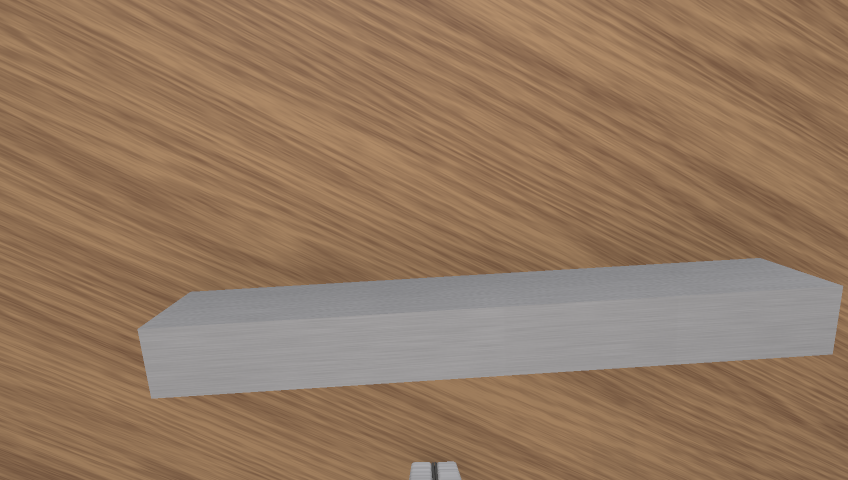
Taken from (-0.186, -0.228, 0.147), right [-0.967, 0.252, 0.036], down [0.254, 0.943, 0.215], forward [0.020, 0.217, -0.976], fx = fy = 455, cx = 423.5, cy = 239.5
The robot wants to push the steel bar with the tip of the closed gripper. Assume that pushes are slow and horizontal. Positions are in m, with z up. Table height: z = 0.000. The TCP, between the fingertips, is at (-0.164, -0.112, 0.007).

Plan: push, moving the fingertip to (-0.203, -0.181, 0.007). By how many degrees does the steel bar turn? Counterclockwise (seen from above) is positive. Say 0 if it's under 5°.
0
